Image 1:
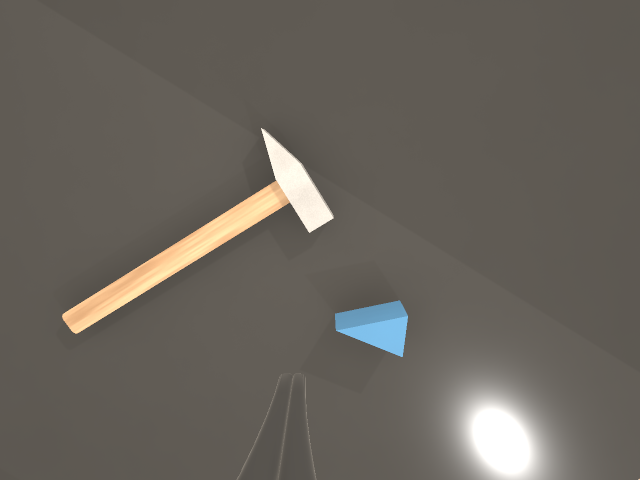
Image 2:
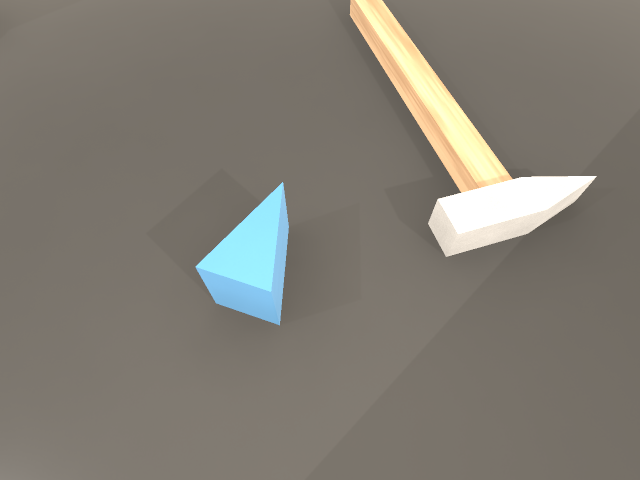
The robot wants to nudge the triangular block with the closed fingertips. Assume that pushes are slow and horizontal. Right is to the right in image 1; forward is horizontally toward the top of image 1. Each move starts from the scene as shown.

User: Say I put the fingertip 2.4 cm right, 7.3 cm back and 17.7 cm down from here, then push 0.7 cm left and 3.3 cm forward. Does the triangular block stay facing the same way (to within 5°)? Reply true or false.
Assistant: false

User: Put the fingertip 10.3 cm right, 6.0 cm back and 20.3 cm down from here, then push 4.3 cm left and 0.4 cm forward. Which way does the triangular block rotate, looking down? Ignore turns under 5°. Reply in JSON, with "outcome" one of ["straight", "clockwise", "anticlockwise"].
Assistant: {"outcome": "straight"}

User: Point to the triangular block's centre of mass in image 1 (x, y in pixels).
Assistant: (379, 325)

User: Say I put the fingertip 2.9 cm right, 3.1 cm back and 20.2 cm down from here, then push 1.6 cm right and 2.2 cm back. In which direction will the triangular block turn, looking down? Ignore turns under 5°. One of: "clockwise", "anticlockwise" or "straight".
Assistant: anticlockwise

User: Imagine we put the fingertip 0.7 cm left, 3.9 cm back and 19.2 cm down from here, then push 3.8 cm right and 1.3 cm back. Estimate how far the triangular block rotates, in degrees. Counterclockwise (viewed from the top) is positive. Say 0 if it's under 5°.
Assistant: 19

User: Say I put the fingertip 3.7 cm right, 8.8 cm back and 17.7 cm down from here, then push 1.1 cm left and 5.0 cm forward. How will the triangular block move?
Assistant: It slides, and turns clockwise by about 35° (seen from above).

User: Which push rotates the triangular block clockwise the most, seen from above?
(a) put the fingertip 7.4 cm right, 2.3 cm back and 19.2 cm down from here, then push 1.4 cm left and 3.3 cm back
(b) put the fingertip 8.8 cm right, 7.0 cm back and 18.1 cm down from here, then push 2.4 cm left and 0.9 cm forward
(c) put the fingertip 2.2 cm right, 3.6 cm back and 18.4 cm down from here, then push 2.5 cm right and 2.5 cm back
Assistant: (a)

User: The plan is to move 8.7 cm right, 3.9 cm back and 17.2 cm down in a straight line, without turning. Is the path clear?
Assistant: Yes

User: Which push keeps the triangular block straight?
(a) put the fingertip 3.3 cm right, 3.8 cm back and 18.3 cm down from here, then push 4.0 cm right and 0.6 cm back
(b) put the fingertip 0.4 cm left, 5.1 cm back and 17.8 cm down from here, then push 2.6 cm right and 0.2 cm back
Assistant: (b)
